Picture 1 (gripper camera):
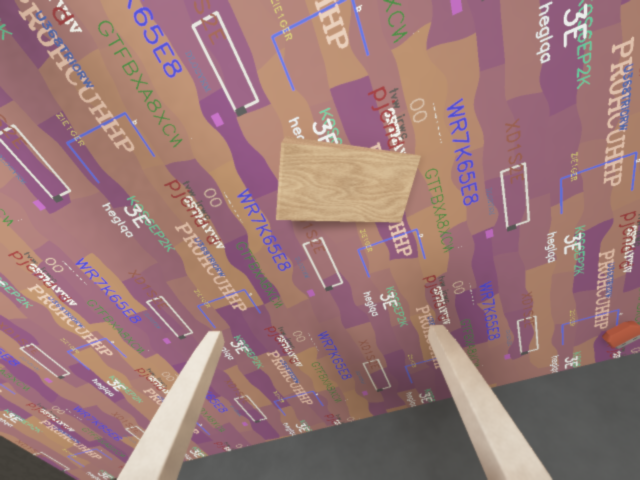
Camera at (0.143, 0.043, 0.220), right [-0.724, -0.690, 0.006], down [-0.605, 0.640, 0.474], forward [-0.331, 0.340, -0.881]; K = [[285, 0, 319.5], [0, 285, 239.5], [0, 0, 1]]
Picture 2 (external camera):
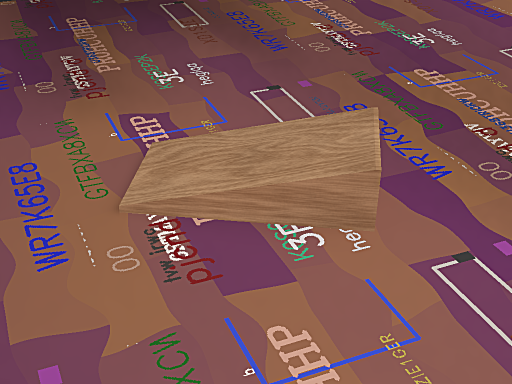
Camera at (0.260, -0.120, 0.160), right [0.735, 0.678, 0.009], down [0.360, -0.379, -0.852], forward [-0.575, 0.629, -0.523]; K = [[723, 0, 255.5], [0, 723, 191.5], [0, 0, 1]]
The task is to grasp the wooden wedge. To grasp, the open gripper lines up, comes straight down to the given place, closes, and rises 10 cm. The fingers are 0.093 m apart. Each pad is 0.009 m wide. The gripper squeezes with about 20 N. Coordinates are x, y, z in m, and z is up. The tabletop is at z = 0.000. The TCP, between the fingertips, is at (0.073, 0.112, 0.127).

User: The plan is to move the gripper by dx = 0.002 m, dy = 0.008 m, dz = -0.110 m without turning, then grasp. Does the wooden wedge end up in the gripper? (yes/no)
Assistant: no
